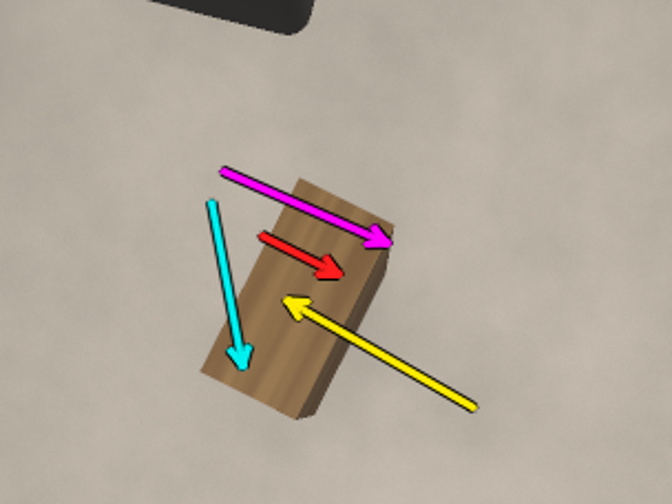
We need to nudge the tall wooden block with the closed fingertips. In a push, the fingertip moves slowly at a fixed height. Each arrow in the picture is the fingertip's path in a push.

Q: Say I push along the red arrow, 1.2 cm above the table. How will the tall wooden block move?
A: It slides, and turns clockwise by about 35° (seen from above).
